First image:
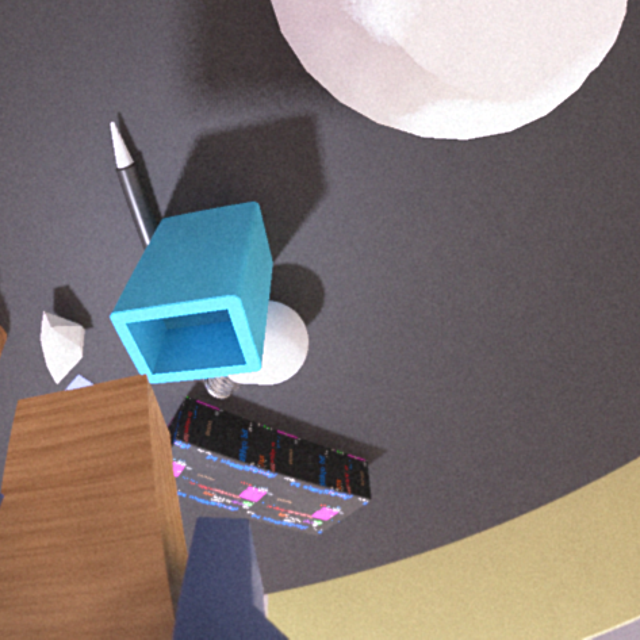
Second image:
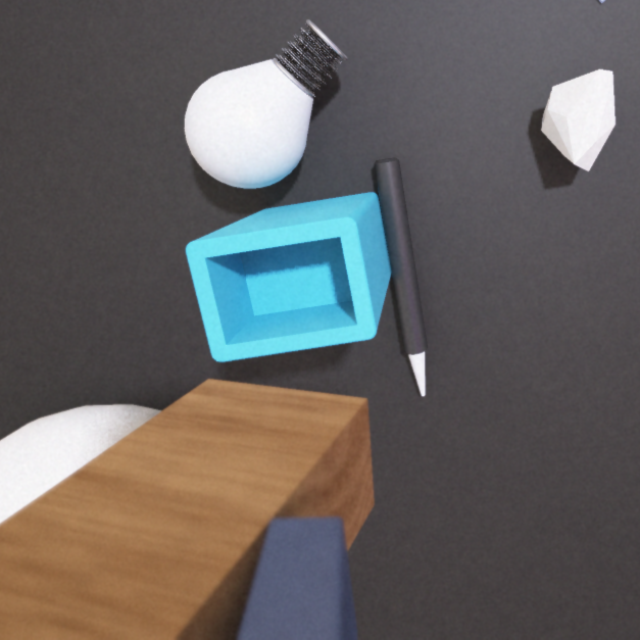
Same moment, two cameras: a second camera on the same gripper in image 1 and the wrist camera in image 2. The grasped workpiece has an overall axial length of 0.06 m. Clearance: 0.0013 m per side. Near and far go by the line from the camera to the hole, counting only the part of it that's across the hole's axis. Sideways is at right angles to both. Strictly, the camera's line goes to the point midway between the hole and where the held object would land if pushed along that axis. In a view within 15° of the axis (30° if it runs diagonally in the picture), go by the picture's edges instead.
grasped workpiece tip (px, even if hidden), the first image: (95, 416)
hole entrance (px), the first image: (186, 344)
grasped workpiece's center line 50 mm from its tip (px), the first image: (100, 624)
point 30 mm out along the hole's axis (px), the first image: (166, 418)
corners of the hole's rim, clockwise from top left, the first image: (125, 323), (227, 308), (247, 364), (152, 374)
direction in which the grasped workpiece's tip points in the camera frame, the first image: [-0.31, -0.56, 0.77]
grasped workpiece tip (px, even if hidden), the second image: (291, 438)
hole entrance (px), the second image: (282, 291)
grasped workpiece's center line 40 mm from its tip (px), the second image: (113, 628)
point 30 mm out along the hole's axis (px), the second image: (244, 332)
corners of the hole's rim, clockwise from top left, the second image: (204, 257), (340, 236), (357, 325), (226, 345)
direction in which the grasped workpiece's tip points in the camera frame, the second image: [0.28, -0.23, 0.93]
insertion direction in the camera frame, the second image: [-0.01, -0.20, 0.98]
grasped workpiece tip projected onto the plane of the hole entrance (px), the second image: (330, 350)
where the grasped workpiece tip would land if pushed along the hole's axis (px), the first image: (140, 305)
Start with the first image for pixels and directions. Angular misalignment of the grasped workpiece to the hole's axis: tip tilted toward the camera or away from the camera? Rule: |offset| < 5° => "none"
away
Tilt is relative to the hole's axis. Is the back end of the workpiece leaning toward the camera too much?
Yes
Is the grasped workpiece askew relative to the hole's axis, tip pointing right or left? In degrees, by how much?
left, 13.9°
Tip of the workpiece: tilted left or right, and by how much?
Left by 13.9°
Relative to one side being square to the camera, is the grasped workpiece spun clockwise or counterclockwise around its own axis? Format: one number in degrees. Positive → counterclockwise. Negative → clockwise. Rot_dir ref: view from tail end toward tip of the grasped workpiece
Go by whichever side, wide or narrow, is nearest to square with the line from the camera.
22.6
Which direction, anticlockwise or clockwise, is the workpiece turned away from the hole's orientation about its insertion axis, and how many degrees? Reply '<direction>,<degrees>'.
clockwise,7.5
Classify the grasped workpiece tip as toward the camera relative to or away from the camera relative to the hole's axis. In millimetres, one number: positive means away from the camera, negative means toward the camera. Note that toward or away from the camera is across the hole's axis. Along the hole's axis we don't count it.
-8.7
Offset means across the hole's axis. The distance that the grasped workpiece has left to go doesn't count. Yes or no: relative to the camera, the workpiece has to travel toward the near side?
No
